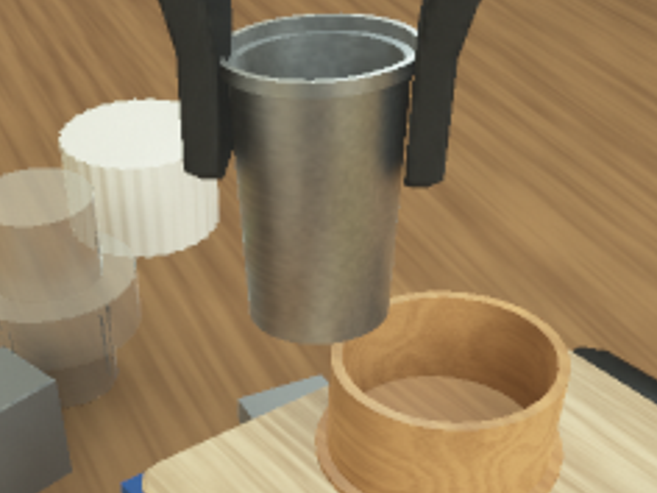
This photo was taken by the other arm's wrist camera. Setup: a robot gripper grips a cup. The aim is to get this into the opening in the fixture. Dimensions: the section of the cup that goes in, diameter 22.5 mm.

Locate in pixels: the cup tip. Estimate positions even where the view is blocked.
(318, 308)

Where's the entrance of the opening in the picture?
(449, 355)

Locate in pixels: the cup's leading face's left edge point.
(250, 306)

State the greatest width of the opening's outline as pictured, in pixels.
217

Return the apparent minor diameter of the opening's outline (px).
124

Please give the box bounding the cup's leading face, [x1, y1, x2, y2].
[249, 274, 388, 344]

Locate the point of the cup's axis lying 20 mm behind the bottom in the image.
(318, 187)

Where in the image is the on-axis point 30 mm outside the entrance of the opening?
(474, 170)

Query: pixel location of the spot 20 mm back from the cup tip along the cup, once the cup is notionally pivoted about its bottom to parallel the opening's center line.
(322, 191)

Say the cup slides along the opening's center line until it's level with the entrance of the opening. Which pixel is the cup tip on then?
(318, 319)

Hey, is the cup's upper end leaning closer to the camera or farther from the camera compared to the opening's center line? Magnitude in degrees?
3° farther

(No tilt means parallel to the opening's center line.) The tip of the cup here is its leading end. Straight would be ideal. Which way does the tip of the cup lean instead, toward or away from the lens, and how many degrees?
Toward the lens, 3°

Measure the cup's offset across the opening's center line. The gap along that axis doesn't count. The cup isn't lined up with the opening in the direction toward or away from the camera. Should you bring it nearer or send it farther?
Nearer
